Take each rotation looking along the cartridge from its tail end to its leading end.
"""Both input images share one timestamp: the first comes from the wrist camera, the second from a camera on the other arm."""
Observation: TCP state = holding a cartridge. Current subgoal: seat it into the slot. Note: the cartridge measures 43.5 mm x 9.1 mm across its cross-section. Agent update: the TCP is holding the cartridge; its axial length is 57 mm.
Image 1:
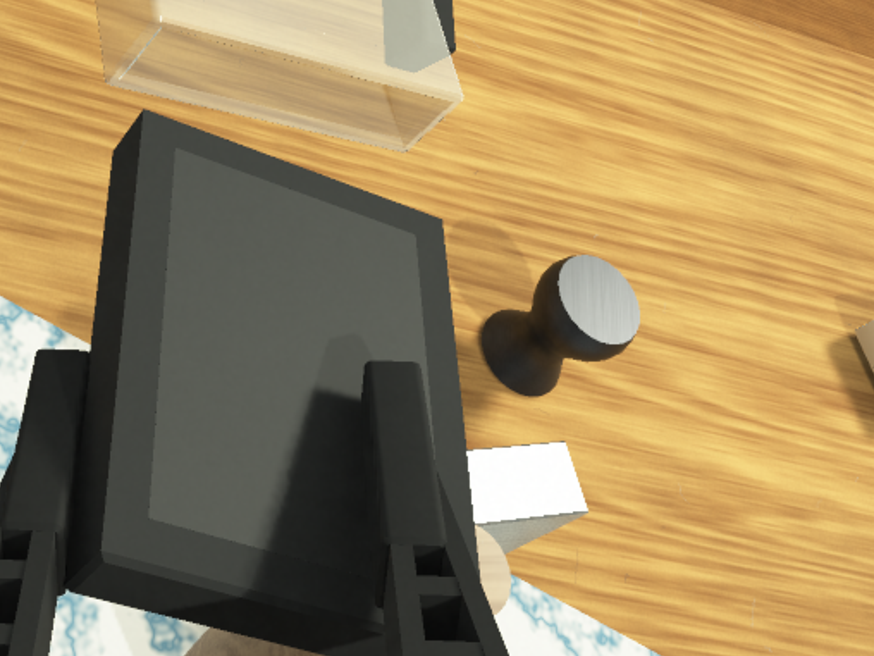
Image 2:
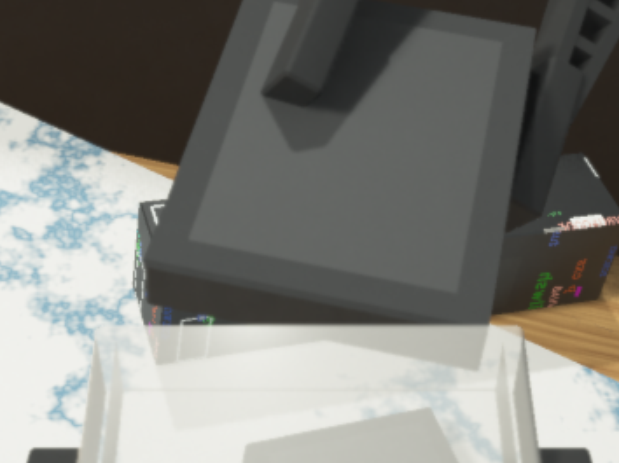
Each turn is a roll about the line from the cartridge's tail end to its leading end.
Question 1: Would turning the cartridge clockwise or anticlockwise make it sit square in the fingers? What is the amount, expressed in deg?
anticlockwise, 26.8 deg
